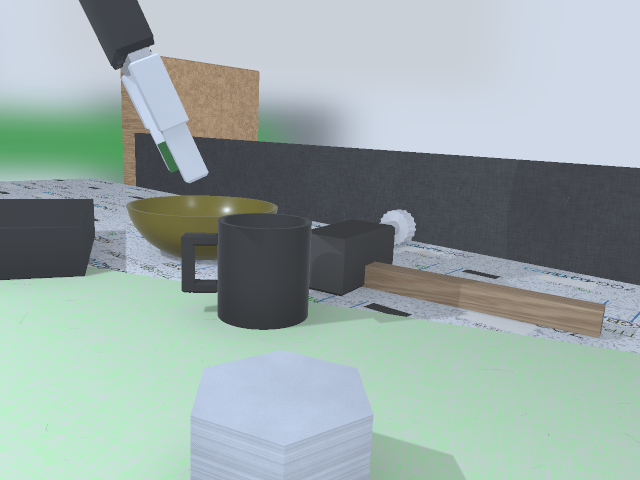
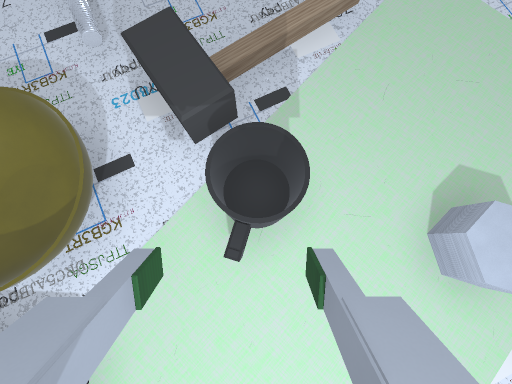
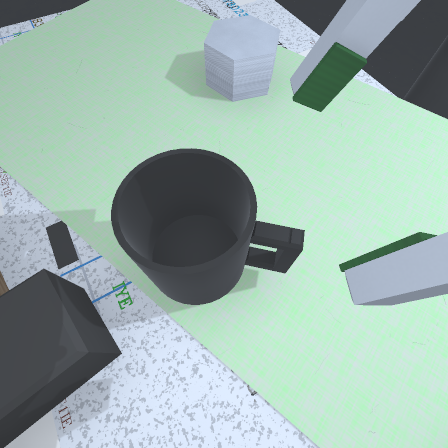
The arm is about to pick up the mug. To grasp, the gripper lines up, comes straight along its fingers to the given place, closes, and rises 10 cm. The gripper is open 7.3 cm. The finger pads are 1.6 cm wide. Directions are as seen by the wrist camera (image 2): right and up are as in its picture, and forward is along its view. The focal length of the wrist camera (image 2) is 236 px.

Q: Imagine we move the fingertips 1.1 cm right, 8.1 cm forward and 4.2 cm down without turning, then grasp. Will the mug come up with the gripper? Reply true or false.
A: false

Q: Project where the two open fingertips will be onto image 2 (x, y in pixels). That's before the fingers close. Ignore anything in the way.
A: (213, 282) and (298, 282)

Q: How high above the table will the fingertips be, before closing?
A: 2.6 cm

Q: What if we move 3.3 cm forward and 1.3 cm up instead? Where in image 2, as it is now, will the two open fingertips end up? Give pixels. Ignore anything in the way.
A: (182, 226) and (295, 226)

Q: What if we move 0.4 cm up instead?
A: (162, 252) and (306, 252)
